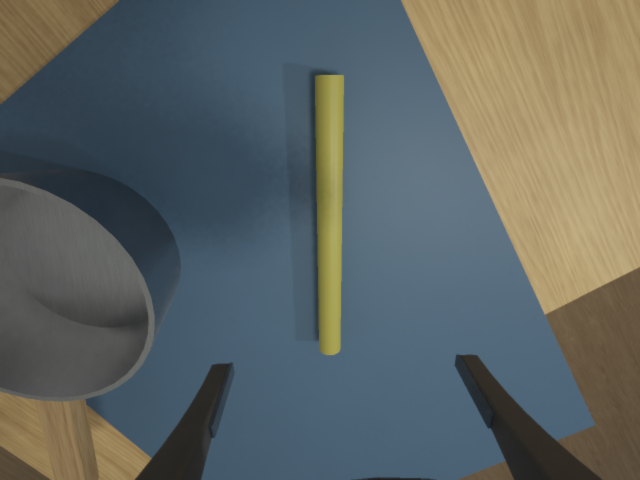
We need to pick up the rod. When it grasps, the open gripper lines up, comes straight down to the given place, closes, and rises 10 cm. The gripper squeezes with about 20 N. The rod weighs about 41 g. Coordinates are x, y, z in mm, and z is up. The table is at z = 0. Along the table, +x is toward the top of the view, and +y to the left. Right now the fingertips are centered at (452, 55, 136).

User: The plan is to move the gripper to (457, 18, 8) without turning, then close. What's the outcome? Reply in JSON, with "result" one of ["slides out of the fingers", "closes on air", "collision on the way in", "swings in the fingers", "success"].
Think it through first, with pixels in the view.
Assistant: Open fingertips: (329, 228) and (440, 224)
Their height above the table: 8 mm
Way in: a finger hits the rod at (329, 235).
Answer: {"result": "collision on the way in"}

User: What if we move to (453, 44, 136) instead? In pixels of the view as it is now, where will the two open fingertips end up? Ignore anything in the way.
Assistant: (266, 364) and (488, 356)

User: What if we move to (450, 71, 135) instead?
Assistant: (192, 371) and (409, 363)

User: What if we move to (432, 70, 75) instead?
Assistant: (236, 315) and (379, 310)

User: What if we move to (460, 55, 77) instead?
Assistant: (259, 269) and (412, 264)

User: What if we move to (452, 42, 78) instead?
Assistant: (285, 284) and (437, 279)

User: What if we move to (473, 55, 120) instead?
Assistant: (238, 292) and (446, 284)

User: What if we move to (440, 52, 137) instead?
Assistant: (245, 394) and (459, 387)
